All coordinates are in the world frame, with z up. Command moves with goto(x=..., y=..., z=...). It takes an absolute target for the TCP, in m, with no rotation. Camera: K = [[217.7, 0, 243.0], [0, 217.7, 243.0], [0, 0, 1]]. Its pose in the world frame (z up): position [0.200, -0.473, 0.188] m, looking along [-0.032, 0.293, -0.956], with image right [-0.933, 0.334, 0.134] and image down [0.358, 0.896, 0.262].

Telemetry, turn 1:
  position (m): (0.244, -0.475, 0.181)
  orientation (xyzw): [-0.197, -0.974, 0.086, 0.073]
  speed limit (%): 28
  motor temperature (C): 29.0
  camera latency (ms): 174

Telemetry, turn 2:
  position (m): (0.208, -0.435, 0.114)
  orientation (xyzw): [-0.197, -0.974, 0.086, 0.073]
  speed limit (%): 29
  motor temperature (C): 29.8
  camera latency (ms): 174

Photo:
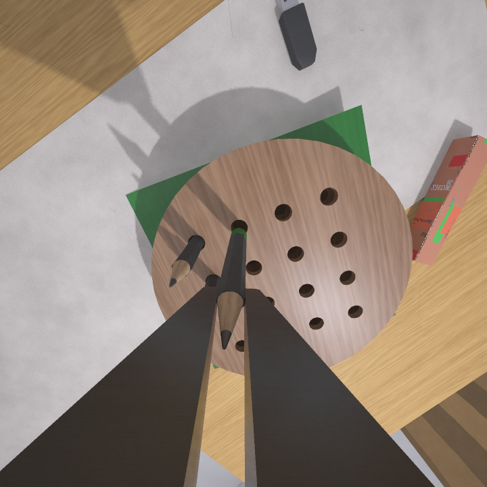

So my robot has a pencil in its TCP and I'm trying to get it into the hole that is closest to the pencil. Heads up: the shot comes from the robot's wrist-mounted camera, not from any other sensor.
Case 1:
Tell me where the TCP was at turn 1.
(0.244, -0.475, 0.181)
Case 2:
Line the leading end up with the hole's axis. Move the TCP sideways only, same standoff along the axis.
goto(x=0.207, y=-0.438, z=0.114)
